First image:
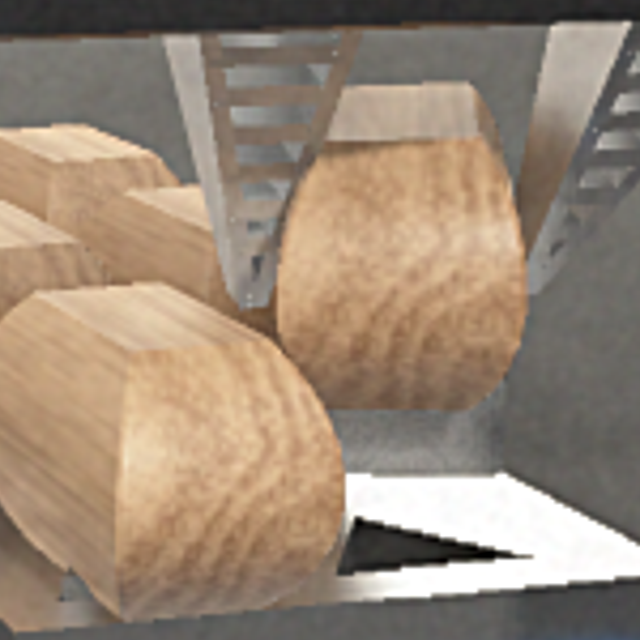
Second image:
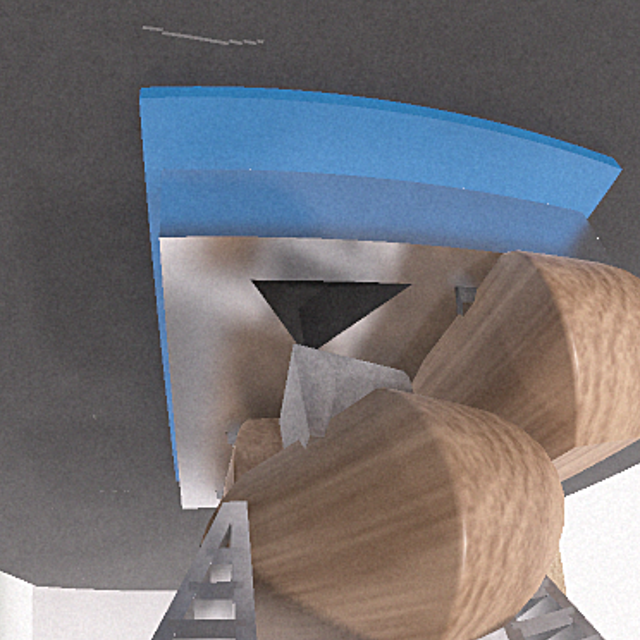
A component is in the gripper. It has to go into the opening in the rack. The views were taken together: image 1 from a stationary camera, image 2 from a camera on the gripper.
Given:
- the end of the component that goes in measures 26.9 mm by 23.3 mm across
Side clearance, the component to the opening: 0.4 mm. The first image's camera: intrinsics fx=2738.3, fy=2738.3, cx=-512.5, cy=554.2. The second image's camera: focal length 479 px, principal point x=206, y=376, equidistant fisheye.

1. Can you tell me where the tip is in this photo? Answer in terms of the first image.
x=392, y=459
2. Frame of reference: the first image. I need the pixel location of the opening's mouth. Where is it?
x=409, y=549
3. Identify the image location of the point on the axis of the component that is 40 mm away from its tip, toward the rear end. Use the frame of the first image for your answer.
x=399, y=162
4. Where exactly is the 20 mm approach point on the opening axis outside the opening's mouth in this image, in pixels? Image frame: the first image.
x=418, y=402
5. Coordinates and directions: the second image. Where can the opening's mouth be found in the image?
x=324, y=310
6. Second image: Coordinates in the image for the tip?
x=327, y=379
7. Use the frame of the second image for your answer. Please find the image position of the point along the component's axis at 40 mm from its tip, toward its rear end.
x=369, y=611
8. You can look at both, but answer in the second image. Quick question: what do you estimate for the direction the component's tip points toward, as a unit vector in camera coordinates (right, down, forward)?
[-0.08, -0.87, 0.49]
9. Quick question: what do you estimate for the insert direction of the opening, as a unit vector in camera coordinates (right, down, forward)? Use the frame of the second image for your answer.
[-0.04, -0.88, 0.47]
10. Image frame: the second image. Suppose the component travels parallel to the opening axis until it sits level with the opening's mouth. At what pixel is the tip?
x=318, y=328
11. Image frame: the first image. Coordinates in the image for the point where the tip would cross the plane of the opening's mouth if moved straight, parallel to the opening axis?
x=388, y=536
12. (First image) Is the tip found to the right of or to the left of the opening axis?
left
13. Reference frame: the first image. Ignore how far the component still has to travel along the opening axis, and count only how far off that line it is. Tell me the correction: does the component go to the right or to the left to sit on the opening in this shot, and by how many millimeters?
To the right, 2.8 millimeters
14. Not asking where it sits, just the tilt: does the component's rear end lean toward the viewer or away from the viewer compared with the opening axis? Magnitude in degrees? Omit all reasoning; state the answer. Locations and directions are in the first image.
toward, 3°
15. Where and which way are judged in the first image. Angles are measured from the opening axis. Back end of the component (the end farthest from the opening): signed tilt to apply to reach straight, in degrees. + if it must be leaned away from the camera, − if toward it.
3°
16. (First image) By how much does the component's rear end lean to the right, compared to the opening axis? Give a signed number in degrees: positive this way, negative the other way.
-2
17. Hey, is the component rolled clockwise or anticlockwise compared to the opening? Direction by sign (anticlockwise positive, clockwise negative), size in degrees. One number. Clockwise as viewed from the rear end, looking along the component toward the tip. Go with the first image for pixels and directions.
-25
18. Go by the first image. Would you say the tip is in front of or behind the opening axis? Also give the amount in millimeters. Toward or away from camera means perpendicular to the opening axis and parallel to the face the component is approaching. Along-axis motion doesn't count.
behind, 5.2 mm
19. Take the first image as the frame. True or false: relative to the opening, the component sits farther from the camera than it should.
True
